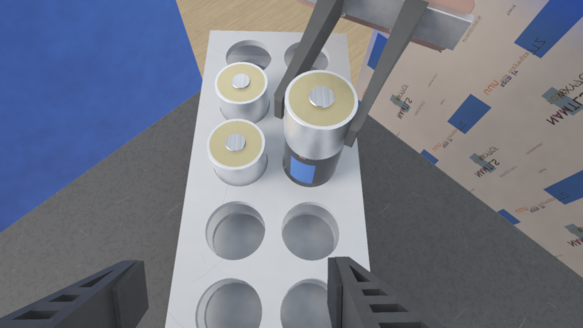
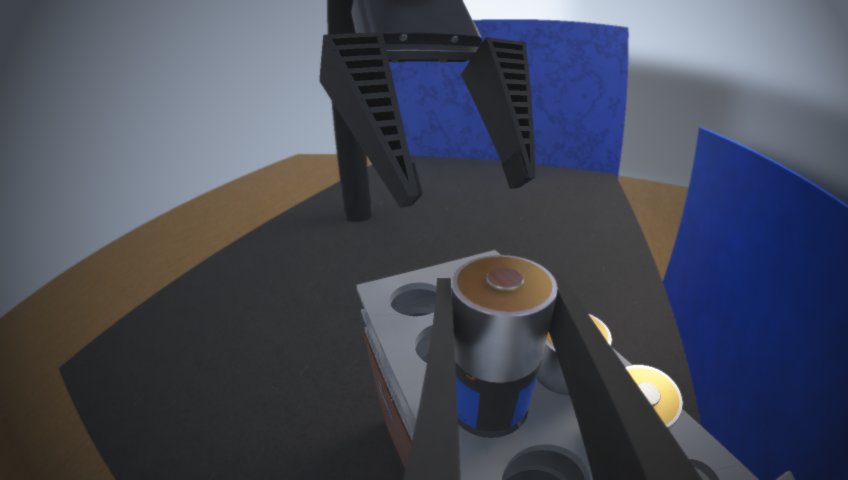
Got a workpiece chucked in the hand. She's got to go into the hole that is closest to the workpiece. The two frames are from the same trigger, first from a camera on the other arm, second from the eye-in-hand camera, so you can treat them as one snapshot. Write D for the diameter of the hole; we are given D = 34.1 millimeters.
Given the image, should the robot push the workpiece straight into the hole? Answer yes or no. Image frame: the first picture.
Yes. It's lined up and straight, so push it straight in.
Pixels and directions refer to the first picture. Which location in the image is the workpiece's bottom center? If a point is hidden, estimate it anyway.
(310, 158)
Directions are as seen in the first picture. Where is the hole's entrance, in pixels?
(309, 162)
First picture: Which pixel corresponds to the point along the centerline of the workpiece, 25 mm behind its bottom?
(314, 138)
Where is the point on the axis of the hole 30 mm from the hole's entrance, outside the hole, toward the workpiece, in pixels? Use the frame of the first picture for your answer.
(313, 138)
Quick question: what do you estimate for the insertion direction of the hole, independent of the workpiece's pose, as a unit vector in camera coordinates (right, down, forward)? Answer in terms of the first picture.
[-0.03, 0.43, 0.90]
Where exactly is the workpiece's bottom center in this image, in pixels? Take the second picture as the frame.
(490, 399)
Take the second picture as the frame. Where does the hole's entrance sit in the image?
(490, 404)
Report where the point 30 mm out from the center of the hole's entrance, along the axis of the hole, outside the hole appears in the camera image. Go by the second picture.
(496, 359)
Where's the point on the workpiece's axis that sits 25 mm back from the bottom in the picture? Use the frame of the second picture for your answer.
(495, 360)
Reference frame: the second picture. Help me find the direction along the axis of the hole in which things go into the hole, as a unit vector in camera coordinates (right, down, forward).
[0.03, 0.89, 0.46]
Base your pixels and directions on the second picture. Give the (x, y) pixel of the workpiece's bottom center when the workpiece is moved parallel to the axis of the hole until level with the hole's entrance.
(489, 405)
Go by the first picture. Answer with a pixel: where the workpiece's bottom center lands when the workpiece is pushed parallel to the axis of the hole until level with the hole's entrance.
(310, 162)
